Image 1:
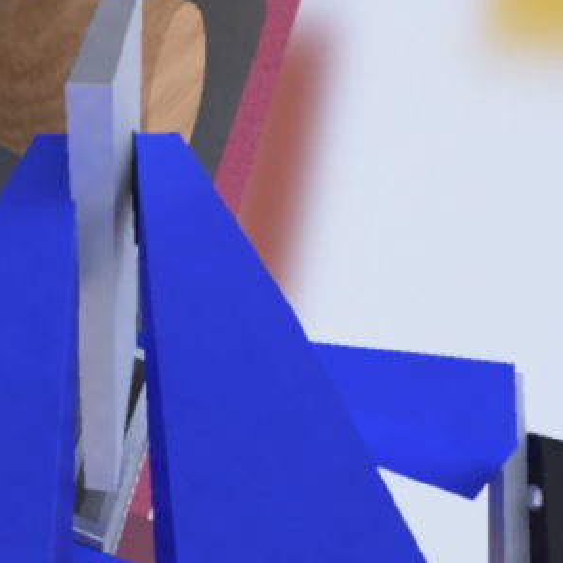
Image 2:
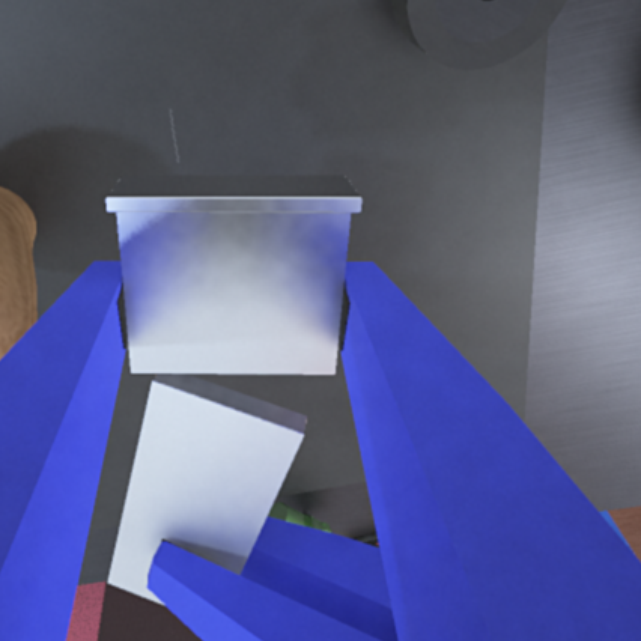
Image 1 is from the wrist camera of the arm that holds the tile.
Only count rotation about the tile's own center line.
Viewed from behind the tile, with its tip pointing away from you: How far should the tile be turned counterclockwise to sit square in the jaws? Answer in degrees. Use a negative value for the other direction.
+8.4
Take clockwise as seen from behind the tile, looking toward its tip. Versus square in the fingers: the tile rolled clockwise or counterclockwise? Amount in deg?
8.4° clockwise
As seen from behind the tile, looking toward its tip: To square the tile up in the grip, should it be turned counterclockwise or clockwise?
Counterclockwise
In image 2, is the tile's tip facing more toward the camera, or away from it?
Toward
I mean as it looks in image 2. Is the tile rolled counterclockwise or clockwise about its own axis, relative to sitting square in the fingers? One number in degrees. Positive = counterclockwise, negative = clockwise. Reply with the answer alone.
+8.4
